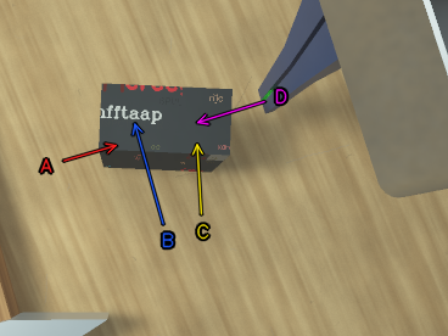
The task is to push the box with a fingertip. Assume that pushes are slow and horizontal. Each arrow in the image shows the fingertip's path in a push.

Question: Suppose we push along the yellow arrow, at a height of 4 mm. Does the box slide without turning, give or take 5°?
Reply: No.
